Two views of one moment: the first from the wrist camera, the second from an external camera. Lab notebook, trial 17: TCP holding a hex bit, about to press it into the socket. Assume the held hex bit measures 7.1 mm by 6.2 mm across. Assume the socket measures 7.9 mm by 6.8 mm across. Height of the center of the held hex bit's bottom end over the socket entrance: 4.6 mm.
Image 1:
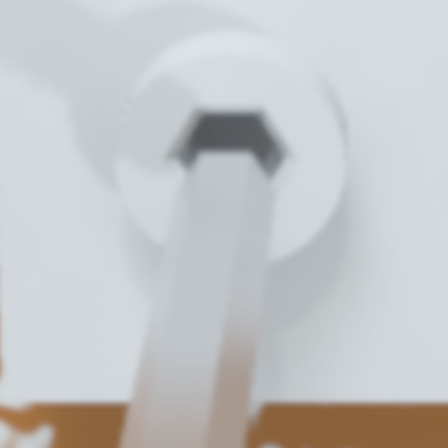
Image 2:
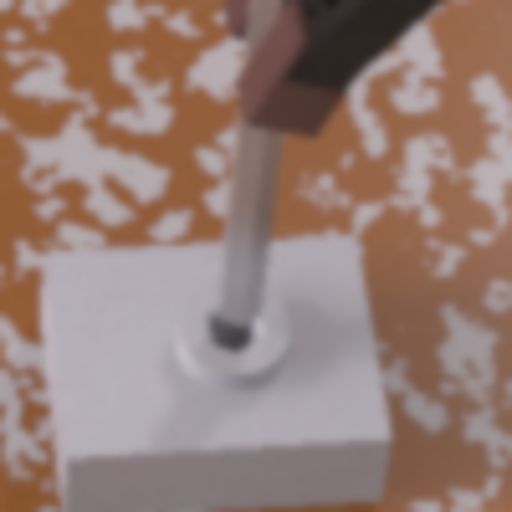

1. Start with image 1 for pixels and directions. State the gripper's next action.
It's lined up and straight, so slide it straight in.
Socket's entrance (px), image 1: [230, 161]
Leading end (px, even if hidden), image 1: [226, 190]
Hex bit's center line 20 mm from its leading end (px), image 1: [205, 311]
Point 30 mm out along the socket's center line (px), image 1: [199, 344]
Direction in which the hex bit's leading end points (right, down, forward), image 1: [0.00, -0.28, 0.96]
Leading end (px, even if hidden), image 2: [238, 308]
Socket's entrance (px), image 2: [234, 327]
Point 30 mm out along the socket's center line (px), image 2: [248, 202]
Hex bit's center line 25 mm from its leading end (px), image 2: [251, 204]
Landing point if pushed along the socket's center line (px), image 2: [236, 327]
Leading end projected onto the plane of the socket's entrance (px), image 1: [230, 166]
